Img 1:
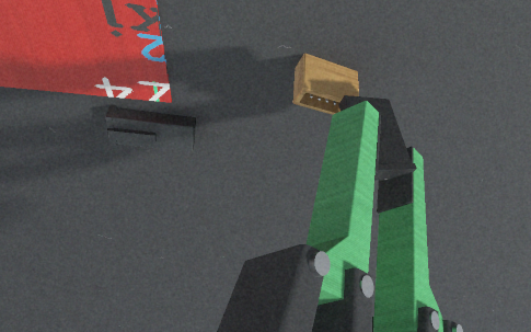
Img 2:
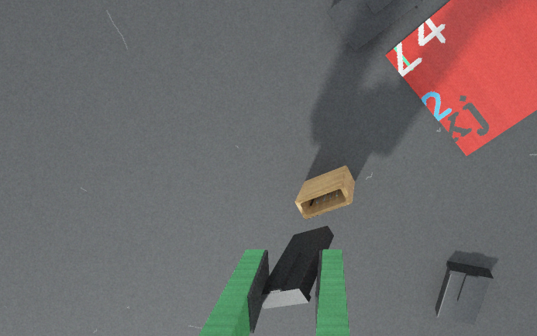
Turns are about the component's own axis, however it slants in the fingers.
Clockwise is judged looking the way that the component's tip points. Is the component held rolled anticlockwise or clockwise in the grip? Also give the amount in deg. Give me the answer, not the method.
31 degrees anticlockwise

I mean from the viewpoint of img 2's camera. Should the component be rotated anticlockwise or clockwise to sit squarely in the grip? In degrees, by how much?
31 degrees clockwise

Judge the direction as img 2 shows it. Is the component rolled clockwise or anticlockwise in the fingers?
anticlockwise

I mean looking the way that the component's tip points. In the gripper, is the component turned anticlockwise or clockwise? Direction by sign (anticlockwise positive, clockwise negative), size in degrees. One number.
31
